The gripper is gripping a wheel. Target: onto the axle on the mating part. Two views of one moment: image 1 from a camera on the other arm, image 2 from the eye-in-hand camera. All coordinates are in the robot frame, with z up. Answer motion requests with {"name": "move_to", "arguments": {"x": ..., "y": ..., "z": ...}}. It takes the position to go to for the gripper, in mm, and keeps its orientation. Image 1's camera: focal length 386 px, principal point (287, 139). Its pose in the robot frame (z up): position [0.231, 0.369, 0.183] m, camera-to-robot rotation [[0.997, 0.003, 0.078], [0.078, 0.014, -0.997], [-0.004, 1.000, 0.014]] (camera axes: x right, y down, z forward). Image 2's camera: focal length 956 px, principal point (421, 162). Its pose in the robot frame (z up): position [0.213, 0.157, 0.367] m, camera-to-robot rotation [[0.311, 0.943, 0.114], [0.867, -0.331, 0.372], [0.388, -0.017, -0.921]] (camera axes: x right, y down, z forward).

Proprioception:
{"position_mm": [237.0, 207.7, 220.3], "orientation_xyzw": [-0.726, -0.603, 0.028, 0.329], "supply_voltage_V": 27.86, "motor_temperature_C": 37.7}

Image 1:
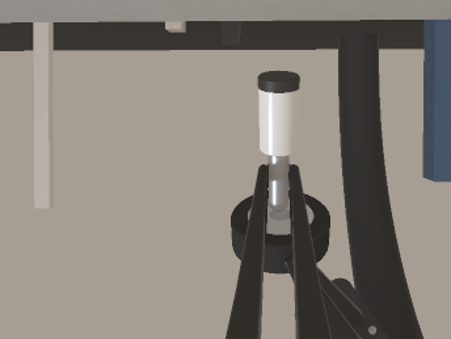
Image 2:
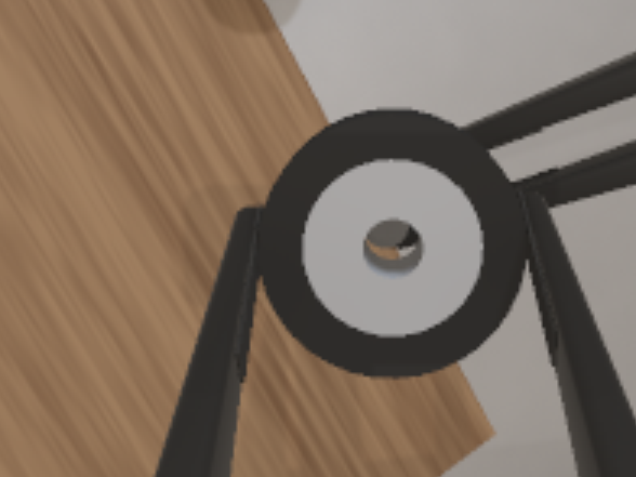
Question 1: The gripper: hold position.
{"name": "move_to", "arguments": {"x": 237.0, "y": 207.7, "z": 220.3}}
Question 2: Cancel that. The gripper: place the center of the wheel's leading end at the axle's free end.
{"name": "move_to", "arguments": {"x": 236.1, "y": 207.7, "z": 217.6}}
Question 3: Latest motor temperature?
37.7 C
